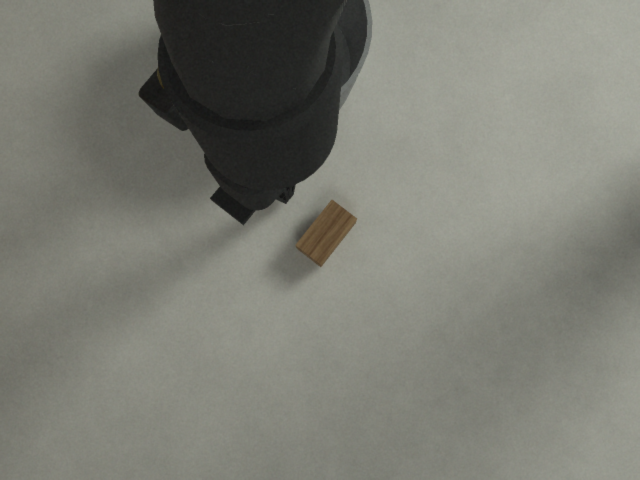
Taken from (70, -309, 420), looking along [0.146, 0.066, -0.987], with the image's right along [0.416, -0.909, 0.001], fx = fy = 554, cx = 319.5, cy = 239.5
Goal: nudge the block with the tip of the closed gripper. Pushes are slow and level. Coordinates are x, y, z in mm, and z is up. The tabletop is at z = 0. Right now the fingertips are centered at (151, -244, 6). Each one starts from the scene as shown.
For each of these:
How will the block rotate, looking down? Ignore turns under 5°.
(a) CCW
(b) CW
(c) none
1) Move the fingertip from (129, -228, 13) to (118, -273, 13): a
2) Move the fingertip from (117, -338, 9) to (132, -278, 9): b
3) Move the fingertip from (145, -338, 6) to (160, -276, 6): a
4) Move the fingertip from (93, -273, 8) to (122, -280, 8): c
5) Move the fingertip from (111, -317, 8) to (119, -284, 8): b
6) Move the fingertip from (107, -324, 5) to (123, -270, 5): b
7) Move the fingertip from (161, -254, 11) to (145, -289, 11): b
